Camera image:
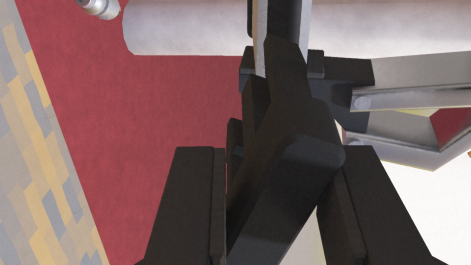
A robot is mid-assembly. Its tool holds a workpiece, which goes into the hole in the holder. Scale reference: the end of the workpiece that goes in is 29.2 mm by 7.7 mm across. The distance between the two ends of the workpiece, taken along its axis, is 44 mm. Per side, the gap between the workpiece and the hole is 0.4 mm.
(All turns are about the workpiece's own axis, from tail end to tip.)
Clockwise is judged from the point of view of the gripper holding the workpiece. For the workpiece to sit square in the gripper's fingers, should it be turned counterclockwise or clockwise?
counterclockwise
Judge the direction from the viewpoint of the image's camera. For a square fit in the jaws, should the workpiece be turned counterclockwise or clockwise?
counterclockwise
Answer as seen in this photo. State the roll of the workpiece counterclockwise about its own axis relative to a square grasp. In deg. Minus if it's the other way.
-20.9
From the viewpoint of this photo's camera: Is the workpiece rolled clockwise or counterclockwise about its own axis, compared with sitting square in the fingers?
clockwise
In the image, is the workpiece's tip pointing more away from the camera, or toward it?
away
